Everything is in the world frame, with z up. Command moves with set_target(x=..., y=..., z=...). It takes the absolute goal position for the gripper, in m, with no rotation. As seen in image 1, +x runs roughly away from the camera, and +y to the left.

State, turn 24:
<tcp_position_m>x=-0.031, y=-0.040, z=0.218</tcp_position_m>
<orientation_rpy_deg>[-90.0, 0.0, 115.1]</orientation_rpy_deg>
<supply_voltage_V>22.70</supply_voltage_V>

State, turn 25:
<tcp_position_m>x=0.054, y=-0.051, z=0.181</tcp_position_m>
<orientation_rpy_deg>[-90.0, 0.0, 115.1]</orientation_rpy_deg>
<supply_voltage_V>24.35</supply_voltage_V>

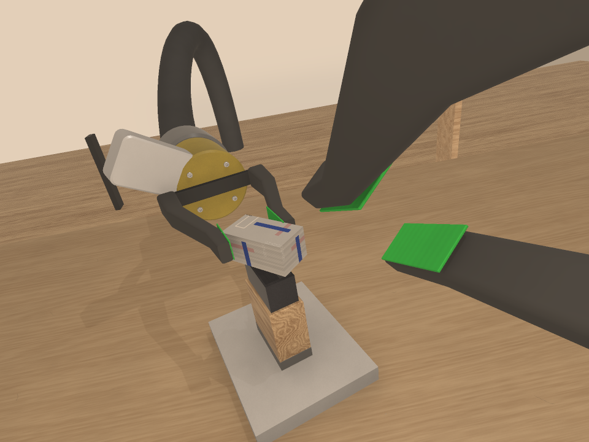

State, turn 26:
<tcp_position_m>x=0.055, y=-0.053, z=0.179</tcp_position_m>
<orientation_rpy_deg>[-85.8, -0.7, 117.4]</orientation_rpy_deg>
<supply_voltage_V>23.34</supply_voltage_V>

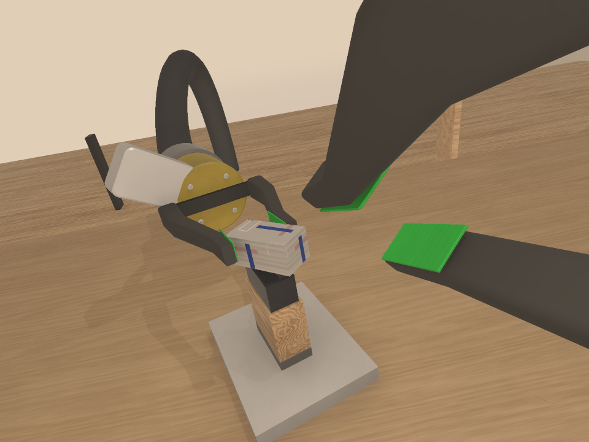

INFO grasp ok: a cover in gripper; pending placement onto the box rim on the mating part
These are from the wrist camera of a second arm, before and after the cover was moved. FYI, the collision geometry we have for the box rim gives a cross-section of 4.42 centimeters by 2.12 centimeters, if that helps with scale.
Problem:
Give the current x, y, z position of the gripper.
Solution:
x=0.055, y=-0.053, z=0.179

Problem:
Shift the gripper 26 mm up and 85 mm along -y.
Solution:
set_target(x=0.055, y=-0.138, z=0.205)

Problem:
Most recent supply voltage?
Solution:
23.34 V

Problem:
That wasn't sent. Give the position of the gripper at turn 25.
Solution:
x=0.054, y=-0.051, z=0.181
